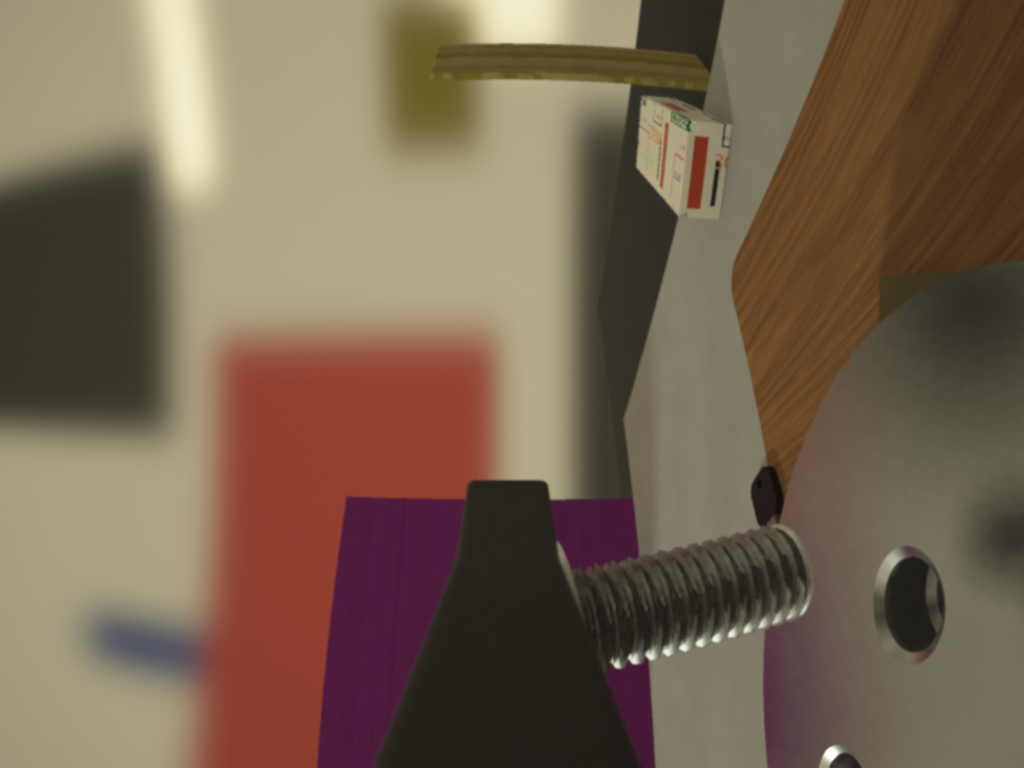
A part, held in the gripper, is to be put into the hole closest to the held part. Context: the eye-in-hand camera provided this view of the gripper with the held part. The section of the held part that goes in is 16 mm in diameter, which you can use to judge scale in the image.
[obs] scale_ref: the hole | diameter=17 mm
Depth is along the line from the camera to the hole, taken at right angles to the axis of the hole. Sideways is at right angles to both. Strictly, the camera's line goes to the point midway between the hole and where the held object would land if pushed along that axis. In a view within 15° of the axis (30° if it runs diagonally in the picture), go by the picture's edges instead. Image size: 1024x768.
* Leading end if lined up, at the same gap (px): (789, 627)
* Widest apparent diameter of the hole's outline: 96 px
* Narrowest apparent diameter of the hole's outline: 58 px
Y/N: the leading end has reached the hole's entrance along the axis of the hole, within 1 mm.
No
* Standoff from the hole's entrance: 24.1 mm
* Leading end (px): (787, 570)
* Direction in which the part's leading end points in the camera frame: [0.99, -0.12, 0.13]
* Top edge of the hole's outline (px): (902, 558)
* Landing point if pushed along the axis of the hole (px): (903, 554)
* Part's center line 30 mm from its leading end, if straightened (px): (601, 584)
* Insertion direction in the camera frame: [1.00, 0.00, 0.00]
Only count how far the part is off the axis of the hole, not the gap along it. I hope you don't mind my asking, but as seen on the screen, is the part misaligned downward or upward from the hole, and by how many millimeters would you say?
Upward, 9.0 mm
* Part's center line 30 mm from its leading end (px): (607, 616)
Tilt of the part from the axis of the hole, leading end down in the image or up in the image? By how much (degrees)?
Up, 9°
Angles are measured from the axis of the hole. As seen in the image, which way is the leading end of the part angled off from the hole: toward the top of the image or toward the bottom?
top
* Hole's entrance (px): (906, 606)
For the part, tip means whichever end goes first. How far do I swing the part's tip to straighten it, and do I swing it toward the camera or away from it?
4°, toward the camera
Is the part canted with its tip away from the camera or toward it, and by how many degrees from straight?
Tip away from the camera, 4°
